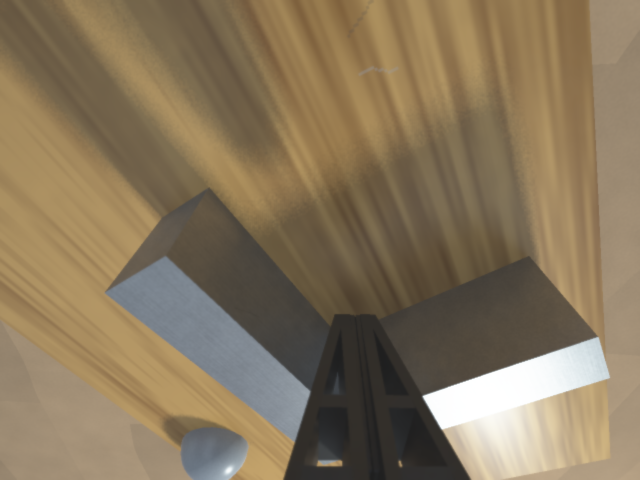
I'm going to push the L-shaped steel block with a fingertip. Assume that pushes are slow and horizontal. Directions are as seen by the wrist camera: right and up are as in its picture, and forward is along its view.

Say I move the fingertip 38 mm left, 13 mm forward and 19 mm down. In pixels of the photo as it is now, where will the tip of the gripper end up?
(225, 387)

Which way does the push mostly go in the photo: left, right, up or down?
left

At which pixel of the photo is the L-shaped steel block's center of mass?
(351, 345)

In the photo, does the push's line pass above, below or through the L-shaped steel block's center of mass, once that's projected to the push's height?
Above it

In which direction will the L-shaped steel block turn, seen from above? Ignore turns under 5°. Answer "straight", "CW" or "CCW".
CCW

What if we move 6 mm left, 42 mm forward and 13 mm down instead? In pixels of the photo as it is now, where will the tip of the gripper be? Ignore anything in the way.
(328, 338)

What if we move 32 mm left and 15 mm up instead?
(234, 280)

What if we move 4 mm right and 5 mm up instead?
(368, 317)

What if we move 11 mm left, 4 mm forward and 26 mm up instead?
(313, 238)
